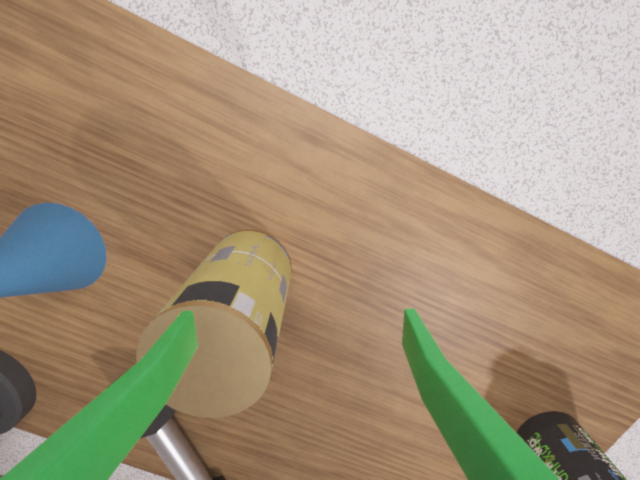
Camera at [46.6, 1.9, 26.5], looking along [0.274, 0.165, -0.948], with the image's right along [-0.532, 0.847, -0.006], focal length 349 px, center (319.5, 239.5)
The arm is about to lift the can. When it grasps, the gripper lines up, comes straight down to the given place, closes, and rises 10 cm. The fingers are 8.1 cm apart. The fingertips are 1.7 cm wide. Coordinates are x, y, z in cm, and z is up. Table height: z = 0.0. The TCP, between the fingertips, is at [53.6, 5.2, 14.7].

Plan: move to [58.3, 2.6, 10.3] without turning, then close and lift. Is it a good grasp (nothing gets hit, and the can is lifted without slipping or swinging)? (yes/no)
yes

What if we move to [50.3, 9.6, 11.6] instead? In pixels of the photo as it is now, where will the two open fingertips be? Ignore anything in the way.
[333, 285] and [506, 284]

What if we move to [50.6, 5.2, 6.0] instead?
[266, 212] and [400, 210]
